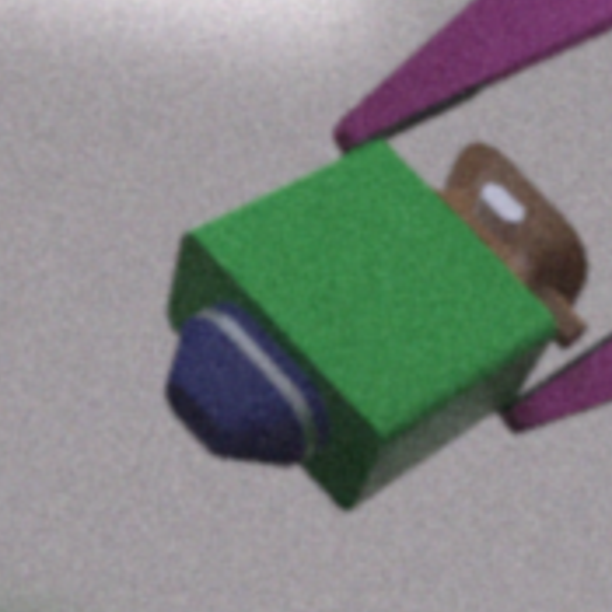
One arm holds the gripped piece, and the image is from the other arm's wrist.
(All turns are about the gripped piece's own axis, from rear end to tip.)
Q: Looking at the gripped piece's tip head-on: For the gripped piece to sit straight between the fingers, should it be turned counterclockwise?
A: no
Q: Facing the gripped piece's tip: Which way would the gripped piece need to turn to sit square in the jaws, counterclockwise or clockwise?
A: clockwise
